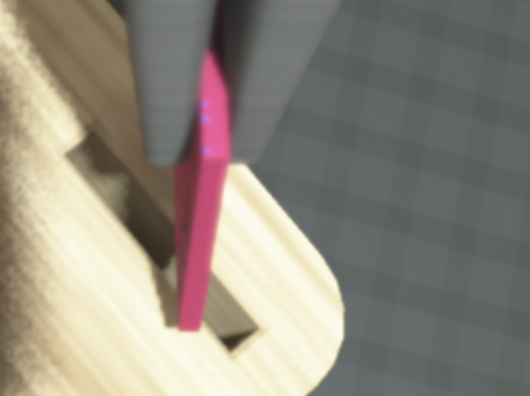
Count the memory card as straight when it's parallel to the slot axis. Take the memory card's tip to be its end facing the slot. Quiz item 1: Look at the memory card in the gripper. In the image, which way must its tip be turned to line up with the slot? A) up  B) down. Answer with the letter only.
A
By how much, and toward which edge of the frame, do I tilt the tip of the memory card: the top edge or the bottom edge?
14° toward the top edge
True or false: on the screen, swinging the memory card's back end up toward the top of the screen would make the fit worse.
True
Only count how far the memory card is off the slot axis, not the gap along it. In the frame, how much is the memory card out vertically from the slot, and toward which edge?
1 mm, toward the top edge
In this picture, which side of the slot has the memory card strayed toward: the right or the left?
It has strayed toward the right.
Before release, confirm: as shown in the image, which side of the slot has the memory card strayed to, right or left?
Right
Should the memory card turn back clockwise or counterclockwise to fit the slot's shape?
counterclockwise
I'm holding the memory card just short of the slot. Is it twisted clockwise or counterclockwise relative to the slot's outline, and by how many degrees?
Clockwise, 42 degrees.
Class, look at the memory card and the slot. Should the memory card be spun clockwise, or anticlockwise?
anticlockwise
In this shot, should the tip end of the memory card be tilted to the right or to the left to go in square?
It should be tilted to the left.
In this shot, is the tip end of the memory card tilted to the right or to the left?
It's tilted to the right.
